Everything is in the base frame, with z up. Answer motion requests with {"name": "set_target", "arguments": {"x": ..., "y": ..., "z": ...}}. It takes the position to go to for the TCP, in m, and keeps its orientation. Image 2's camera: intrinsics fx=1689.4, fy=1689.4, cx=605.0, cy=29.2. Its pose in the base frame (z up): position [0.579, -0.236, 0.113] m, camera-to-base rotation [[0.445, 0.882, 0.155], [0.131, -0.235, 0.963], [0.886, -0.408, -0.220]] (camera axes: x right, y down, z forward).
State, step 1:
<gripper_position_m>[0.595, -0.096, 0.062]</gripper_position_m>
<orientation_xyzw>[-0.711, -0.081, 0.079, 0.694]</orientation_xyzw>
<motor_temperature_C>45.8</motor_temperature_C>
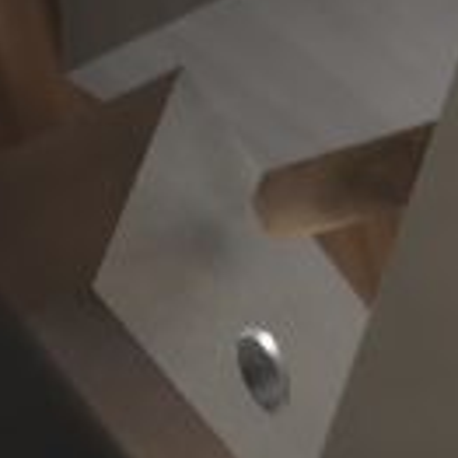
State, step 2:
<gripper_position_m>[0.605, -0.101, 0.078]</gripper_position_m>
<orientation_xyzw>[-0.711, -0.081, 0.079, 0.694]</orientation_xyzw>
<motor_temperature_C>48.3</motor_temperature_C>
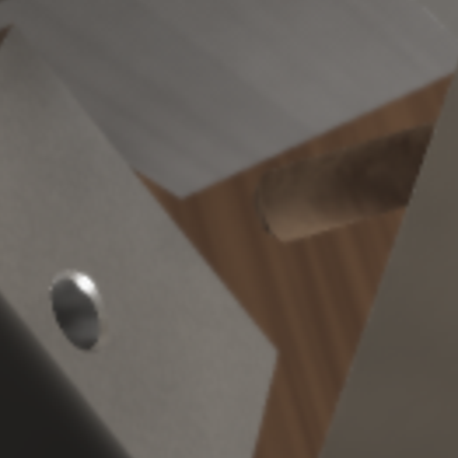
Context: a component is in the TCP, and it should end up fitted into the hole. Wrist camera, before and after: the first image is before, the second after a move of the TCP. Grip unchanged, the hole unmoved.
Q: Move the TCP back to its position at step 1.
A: {"name": "set_target", "arguments": {"x": 0.595, "y": -0.096, "z": 0.062}}
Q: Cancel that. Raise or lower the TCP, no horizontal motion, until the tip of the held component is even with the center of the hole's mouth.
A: {"name": "set_target", "arguments": {"x": 0.605, "y": -0.101, "z": 0.060}}
